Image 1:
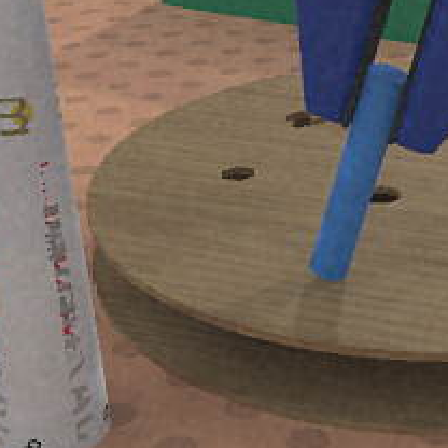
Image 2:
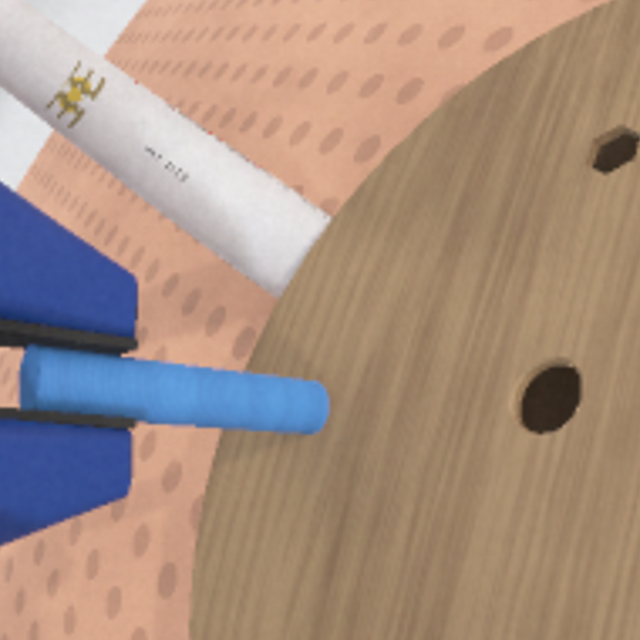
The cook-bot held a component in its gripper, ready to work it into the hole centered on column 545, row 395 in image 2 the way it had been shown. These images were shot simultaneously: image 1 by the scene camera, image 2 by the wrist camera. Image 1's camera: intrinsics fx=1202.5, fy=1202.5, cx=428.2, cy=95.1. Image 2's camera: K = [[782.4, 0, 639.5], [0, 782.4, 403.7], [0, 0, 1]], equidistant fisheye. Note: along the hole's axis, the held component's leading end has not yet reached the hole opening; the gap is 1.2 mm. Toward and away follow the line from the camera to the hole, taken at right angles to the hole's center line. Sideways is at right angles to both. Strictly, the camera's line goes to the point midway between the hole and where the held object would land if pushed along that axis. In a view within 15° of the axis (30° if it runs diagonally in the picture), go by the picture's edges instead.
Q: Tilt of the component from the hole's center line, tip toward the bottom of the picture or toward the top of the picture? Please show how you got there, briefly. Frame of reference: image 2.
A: Tip at (311, 407)
30 mm back along its center line: (113, 388)
If it were straight, that would be at (131, 310)
The difference has a component of 73.5 px toward the bottom of the picture
At about 9.0 px/mm, that's 73.5 / 9.0 = 8.2 mm
Its rear end leans asin(8.2 / 30) = 16° that way, so its tip points toward the top of the picture
Answer: up
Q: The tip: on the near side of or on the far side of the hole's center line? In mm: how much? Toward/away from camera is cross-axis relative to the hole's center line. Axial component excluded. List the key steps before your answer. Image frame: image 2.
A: Image 2: tip at (311, 407), hole at (545, 395)
Image 1: tip at (328, 269), hole at (379, 194)
Let g be the gap along the axis, d the offset away from image 2's camera, and s the offset downward in image 2
s ≈ 15.4 mm
In image 2 it looks 24.6 mm out along the axis: 0.62 g + 0.78 d - 0.11 s = 24.6
In image 1 it looks -13.4 mm out along the axis: 0.91 g - 0.31 d - 0.27 s = -13.4
Solving: g = 1.0 mm, d = 32.9 mm
Answer: far side, 32.9 mm
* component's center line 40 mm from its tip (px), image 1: (387, 76)
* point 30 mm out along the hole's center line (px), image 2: (360, 257)
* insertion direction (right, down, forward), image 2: [0.40, 0.36, 0.84]
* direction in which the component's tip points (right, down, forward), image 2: [0.43, 0.07, 0.90]
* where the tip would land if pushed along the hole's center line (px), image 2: (317, 410)
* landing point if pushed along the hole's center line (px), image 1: (328, 274)
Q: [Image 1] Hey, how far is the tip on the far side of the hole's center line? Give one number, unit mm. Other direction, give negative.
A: -35.0
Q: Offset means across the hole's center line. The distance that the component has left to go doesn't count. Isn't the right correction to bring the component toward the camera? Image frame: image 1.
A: No
